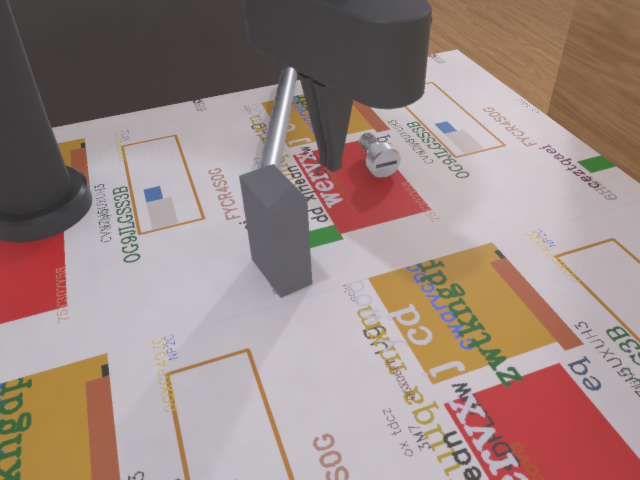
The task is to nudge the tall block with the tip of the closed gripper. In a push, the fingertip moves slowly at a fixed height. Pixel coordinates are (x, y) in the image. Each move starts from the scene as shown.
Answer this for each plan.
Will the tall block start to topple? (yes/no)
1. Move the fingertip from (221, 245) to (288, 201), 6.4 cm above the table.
yes
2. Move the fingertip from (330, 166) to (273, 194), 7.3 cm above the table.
yes
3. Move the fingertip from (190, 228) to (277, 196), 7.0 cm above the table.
yes
